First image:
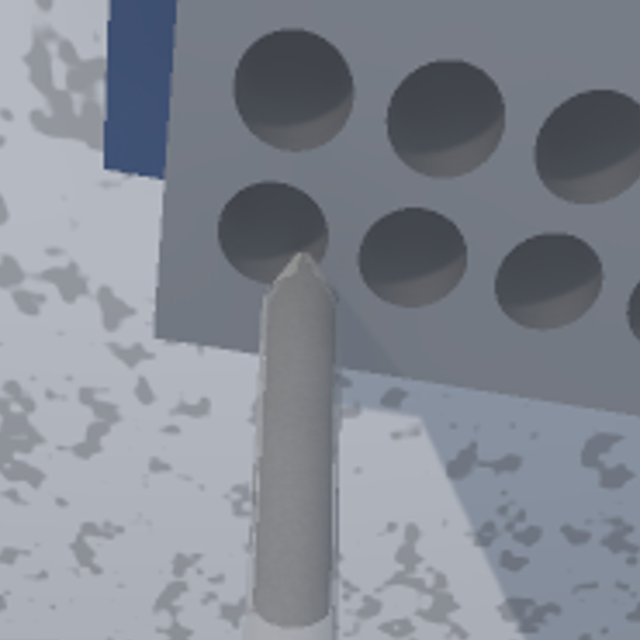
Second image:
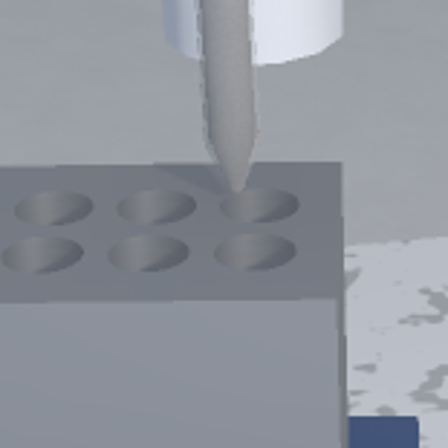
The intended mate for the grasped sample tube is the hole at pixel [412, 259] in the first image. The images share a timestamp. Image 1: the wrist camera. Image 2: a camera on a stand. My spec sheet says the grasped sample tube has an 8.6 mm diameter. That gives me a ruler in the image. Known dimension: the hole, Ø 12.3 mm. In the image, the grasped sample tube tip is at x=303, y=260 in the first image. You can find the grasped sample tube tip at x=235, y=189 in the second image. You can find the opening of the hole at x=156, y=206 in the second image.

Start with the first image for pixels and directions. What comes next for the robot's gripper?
Tilt the grasped sample tube's rear end 5° nearer to the camera, pivoting on its tip. Shift the grasped sample tube 12.2 mm to the right. Then slide it straight in.
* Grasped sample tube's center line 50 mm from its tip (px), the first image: x=291, y=617
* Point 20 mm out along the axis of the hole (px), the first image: x=415, y=371
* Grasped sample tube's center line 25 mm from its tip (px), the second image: x=225, y=33
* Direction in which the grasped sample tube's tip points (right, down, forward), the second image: [0.06, 0.93, 0.37]
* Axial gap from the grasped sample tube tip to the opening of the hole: 2.2 mm
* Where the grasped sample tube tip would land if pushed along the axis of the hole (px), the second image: x=236, y=202
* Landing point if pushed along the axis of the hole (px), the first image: x=304, y=248
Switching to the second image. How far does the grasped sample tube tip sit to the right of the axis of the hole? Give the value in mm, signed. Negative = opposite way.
12.3
